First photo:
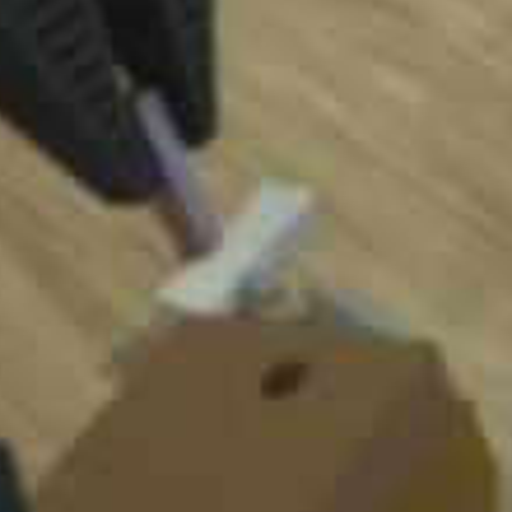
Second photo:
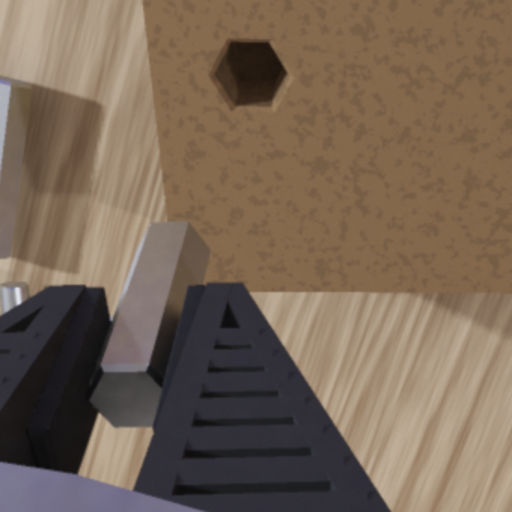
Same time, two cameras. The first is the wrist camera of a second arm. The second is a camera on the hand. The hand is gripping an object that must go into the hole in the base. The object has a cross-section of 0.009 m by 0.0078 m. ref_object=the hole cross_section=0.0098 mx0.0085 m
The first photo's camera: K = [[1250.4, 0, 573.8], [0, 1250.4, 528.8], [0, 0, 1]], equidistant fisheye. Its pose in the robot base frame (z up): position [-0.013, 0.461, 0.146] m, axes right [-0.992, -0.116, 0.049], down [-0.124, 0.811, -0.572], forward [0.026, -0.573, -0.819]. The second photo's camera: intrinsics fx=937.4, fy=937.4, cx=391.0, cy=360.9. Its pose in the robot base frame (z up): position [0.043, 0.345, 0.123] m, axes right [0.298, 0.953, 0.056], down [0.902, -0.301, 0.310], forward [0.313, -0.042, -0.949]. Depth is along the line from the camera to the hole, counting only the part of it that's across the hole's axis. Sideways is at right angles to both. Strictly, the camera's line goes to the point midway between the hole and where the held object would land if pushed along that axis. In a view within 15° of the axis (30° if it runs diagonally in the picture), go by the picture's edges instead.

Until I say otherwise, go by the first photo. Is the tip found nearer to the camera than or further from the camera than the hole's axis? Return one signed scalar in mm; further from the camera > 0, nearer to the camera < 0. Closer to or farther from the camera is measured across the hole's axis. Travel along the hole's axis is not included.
17.4
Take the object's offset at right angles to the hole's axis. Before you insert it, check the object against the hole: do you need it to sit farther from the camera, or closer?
Closer
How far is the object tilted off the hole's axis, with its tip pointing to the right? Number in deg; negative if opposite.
0
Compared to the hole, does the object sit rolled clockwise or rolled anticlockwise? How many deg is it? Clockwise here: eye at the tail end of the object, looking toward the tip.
2 deg anticlockwise
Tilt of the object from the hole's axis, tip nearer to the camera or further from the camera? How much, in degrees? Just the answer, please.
0 deg
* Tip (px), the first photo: [202, 250]
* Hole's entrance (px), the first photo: [281, 378]
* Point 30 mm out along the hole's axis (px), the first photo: [208, 230]
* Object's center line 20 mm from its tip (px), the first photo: [153, 150]
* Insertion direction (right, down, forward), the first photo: [0.22, 0.66, 0.72]
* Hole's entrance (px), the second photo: [251, 76]
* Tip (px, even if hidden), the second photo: [174, 248]
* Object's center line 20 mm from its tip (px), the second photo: [147, 340]
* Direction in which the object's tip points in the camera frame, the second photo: [-0.05, -0.58, 0.81]
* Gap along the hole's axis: 18.4 mm
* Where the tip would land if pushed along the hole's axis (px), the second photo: [193, 183]
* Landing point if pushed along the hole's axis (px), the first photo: [244, 334]
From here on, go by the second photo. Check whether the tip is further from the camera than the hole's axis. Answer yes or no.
Yes
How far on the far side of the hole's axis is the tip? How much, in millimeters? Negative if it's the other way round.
17.1
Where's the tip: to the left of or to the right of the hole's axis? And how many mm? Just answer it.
3.8 mm left
